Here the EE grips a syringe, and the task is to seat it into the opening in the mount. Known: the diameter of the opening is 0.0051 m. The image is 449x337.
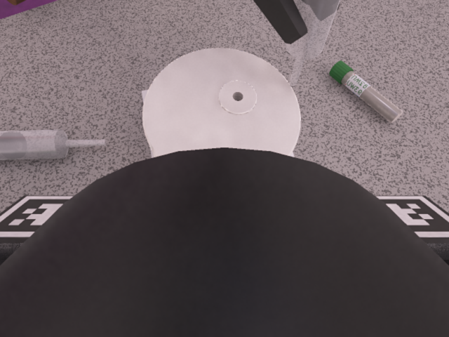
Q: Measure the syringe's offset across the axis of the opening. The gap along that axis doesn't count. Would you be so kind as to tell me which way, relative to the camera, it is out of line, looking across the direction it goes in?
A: Away from the camera

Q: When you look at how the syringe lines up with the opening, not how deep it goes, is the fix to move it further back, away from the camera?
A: No

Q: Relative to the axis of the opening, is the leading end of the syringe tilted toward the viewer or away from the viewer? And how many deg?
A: 3.4° toward
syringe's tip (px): (293, 83)
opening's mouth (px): (237, 96)
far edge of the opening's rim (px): (239, 92)
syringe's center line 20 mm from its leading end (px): (302, 52)
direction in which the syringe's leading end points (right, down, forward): [0.02, 0.41, 0.91]

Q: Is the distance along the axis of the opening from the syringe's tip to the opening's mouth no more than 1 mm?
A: yes
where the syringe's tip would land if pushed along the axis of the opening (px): (292, 83)
